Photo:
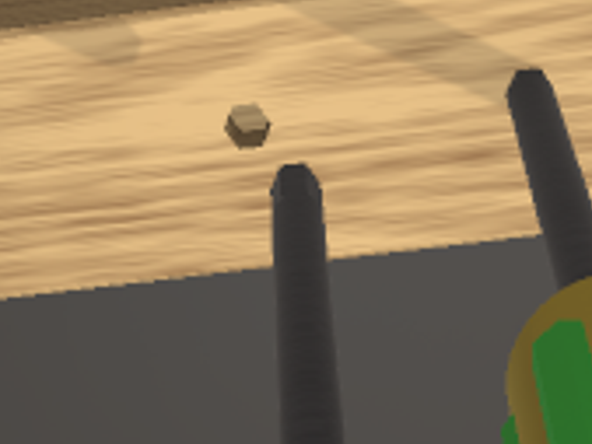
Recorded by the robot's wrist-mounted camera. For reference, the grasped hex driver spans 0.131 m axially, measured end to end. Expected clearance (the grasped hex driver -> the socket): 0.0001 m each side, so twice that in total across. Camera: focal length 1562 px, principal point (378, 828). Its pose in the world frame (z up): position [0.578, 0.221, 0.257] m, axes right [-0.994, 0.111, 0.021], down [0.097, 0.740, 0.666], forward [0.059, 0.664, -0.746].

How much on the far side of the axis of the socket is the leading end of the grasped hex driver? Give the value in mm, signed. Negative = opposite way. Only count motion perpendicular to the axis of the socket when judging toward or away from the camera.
-1
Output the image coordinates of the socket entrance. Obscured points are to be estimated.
(247, 126)
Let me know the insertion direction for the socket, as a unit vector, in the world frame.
[0.00, 0.00, -1.00]
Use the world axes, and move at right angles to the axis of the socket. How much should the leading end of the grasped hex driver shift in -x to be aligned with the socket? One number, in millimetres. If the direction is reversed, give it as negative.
-6
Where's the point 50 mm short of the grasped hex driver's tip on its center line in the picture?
(309, 393)
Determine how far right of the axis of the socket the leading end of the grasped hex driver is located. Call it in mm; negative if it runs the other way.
6
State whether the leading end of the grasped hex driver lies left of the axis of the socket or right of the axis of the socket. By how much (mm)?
right, 6 mm
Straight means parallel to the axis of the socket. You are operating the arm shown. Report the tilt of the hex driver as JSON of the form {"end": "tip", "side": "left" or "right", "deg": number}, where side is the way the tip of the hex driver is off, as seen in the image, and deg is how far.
{"end": "tip", "side": "left", "deg": 3}
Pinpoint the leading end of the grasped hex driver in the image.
(295, 185)
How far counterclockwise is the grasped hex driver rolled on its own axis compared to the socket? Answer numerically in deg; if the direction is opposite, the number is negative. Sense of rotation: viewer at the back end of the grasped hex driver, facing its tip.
0
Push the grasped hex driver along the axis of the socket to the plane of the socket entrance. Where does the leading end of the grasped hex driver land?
(298, 121)
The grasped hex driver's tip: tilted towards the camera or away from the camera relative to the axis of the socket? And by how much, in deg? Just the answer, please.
towards, 1°
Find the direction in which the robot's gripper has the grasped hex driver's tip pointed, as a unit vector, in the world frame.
[0.04, -0.02, -1.00]
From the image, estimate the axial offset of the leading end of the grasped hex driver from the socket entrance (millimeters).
22 mm
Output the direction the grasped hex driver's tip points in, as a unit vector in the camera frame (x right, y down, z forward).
[-0.06, -0.68, 0.73]
